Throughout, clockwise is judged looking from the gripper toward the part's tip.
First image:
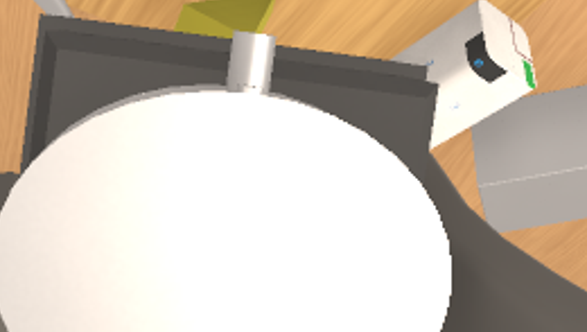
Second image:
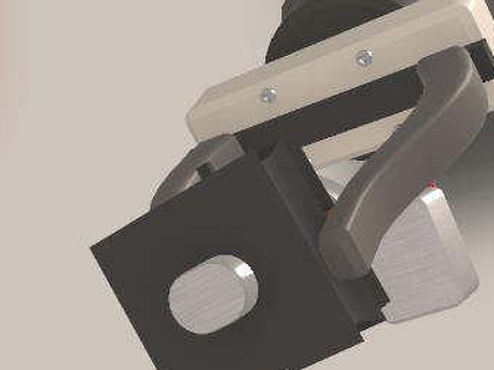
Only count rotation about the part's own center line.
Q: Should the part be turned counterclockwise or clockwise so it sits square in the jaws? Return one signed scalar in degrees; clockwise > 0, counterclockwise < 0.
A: -10

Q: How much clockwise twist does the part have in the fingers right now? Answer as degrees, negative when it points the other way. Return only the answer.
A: 10

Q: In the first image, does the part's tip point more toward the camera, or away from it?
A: Away
